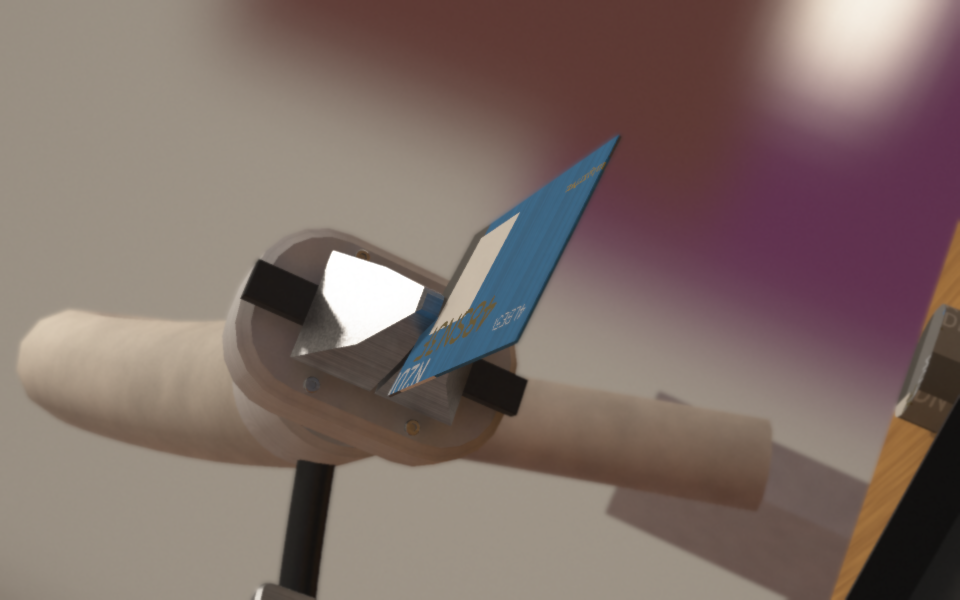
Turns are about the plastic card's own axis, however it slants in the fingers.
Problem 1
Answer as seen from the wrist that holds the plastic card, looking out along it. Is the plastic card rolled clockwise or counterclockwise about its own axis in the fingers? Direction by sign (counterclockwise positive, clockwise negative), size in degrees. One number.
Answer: 8
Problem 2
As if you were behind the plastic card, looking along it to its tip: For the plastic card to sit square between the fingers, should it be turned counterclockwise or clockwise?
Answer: Clockwise
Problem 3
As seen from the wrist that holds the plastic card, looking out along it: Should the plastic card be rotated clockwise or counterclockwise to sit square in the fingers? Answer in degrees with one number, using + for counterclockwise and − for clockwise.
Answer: -8
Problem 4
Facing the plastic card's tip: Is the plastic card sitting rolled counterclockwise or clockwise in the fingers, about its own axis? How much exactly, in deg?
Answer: 8° clockwise
